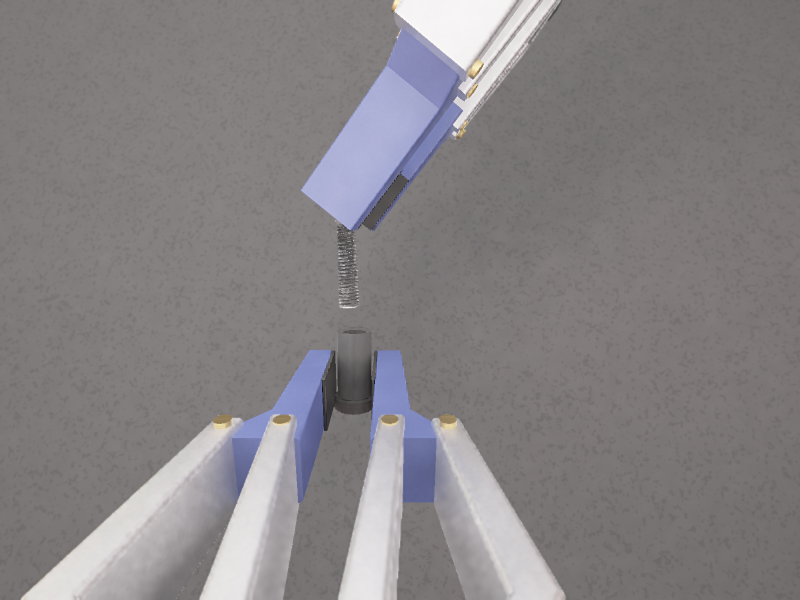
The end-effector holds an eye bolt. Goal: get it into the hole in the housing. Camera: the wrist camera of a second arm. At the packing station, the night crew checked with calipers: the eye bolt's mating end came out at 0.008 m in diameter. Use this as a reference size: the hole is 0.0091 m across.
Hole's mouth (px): [354, 330]
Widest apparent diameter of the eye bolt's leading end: 20 px
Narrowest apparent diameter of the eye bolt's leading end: 4 px
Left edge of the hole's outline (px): [342, 330]
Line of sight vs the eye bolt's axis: 79.8 degrees
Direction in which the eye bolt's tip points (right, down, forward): [0.03, 0.99, 0.17]
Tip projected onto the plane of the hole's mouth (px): [349, 330]
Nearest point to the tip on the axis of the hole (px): [354, 307]

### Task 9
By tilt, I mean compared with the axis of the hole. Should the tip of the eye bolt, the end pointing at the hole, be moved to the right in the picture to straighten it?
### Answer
No

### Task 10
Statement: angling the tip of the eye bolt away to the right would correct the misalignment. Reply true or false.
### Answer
false

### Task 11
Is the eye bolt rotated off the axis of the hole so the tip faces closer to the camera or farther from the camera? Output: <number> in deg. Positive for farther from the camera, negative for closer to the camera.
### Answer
0.5

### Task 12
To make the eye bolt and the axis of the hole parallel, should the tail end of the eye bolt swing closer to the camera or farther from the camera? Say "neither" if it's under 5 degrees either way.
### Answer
neither
